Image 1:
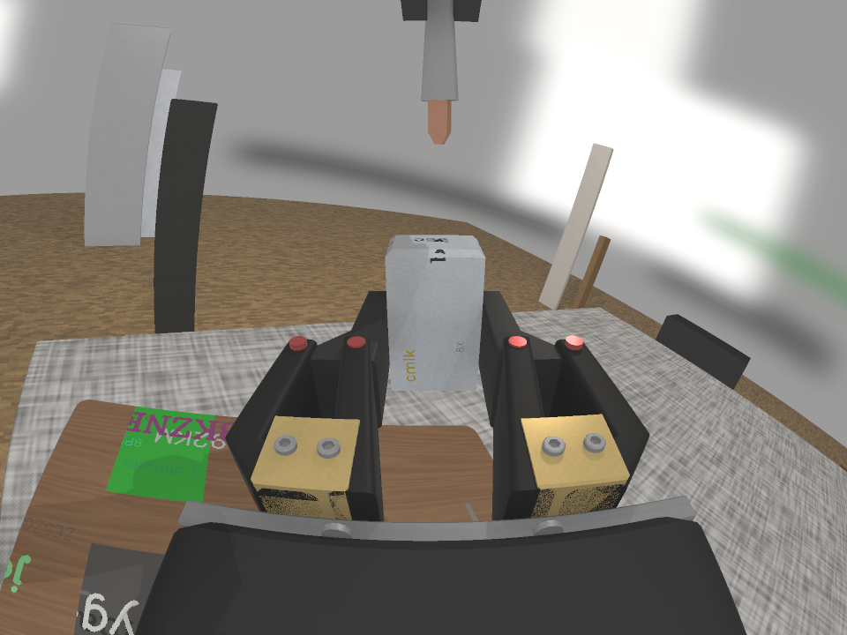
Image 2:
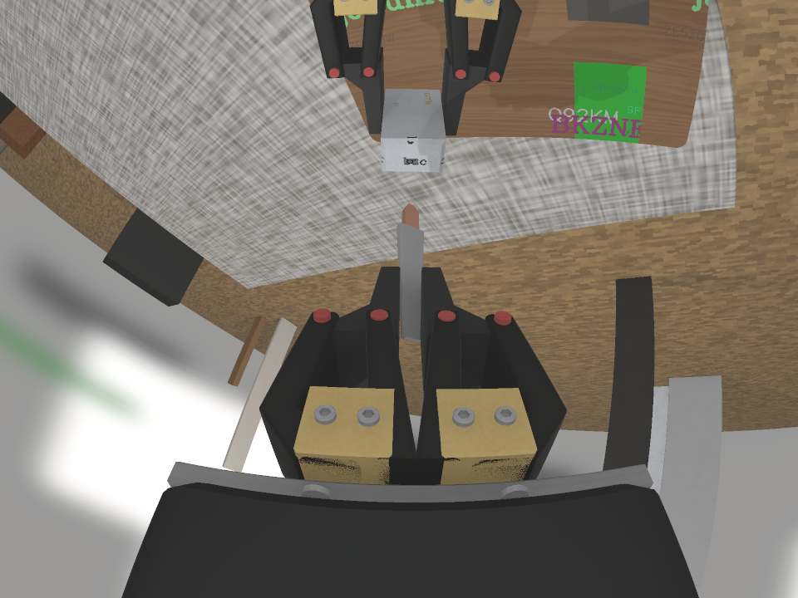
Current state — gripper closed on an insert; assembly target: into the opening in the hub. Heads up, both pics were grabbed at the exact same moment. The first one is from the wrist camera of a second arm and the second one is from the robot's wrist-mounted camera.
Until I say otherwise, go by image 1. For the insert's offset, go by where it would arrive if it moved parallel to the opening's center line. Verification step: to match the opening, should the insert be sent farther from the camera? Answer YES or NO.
YES
